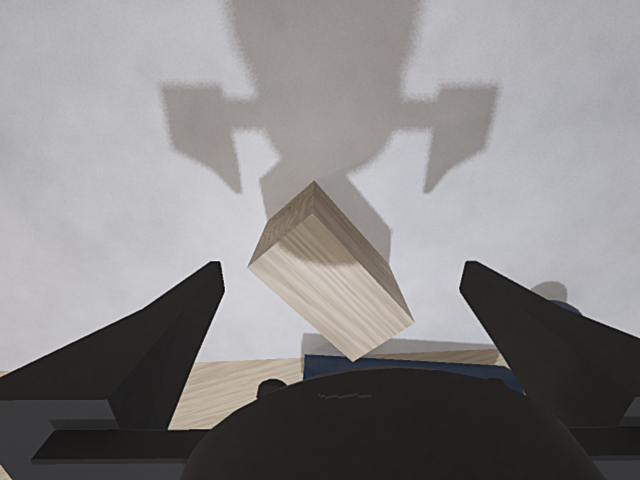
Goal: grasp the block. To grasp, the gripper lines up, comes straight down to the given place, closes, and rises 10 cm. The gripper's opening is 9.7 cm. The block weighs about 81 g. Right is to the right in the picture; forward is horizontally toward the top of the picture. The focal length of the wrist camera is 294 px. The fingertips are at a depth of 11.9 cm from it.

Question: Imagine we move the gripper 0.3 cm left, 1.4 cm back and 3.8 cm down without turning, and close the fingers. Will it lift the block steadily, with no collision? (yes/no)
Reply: yes

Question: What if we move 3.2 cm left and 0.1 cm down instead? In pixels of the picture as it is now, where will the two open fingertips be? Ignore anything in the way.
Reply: (145, 275) and (383, 274)

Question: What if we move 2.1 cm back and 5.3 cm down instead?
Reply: (253, 258) and (415, 258)
